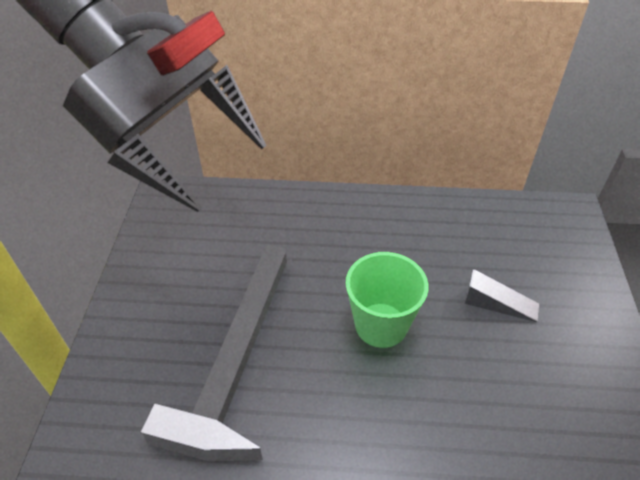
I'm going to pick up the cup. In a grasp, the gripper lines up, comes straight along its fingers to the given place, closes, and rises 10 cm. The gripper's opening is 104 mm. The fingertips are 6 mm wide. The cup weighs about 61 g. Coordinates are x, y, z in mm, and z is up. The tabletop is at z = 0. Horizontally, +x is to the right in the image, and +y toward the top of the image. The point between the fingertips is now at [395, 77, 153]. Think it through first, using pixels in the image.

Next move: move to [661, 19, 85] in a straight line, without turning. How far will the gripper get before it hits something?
Path of the gripper's tip: [233, 177] to [493, 262]
Height above the table: 153 mm to 85 mm
Nothing is in the way.
Answer: All the way
